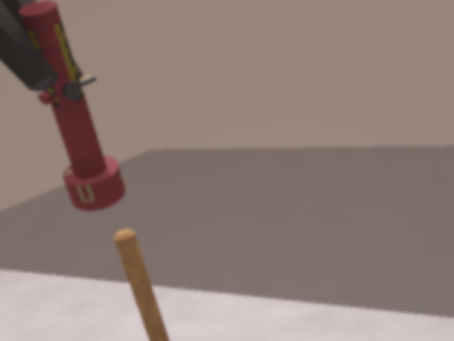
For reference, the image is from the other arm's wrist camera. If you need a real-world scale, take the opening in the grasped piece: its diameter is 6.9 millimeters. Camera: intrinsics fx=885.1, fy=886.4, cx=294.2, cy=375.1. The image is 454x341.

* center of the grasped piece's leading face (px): [98, 196]
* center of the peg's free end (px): [122, 232]
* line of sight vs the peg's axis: 73 degrees
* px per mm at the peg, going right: 3.3
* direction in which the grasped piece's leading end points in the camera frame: [0.13, 0.72, 0.68]
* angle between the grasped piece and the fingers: 39 degrees
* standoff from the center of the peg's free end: 13.0 mm
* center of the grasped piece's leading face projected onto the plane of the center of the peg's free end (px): [112, 236]
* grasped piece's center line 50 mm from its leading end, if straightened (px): [38, 20]
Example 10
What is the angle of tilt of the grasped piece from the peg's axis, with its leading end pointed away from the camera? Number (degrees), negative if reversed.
15
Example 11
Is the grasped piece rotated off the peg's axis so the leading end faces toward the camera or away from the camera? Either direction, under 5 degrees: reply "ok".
away
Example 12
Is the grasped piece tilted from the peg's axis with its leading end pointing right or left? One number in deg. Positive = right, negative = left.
-1
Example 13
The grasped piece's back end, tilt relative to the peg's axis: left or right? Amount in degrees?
right, 1 degree
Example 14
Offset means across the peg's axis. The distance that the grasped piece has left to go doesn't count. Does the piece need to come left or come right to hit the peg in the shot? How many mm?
Right, 3.3 mm
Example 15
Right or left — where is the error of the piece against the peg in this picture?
Left
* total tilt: 15 degrees
